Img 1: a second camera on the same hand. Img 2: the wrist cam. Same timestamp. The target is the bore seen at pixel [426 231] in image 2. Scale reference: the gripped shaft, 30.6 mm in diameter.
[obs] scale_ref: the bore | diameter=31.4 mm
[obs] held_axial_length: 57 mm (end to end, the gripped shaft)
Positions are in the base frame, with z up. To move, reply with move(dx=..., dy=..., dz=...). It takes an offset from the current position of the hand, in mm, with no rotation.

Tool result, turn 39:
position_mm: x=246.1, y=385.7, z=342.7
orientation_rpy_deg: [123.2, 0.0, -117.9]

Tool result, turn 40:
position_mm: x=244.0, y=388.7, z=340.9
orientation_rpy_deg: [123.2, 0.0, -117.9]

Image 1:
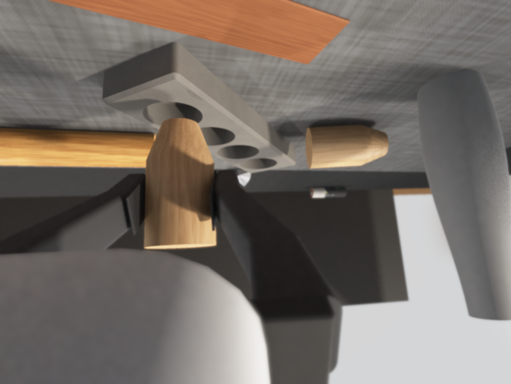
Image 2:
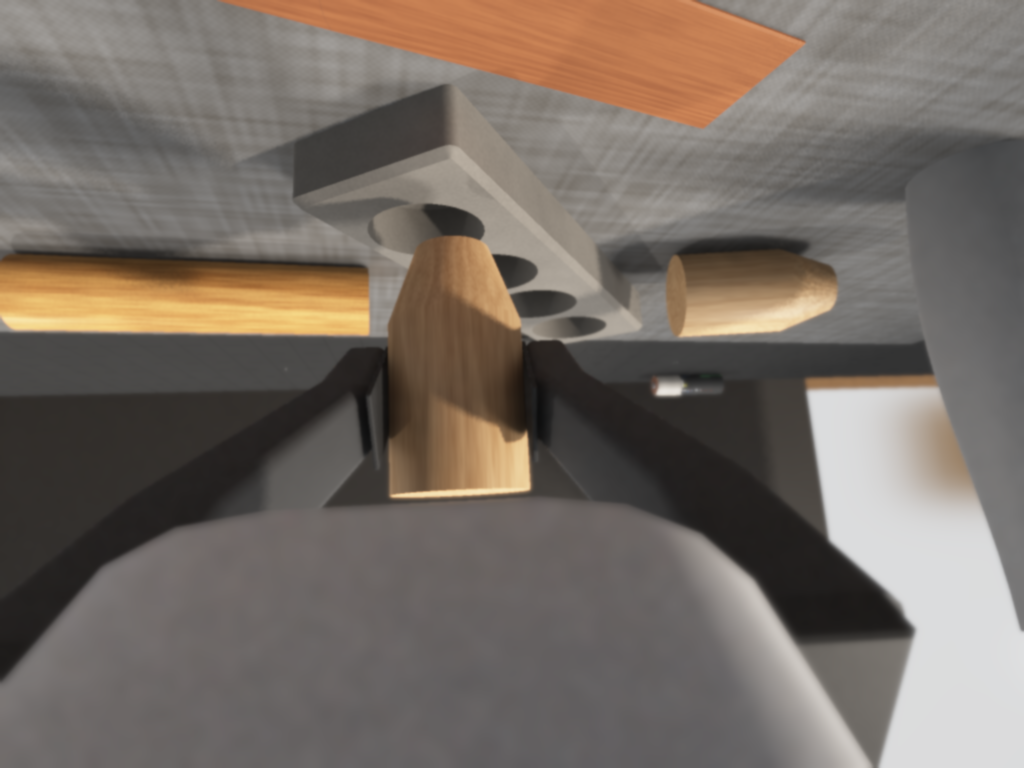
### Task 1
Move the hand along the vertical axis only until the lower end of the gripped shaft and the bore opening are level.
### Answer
move(dx=0.0, dy=0.0, dz=-14.2)
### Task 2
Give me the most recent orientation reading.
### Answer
[123.2, 0.0, -117.9]
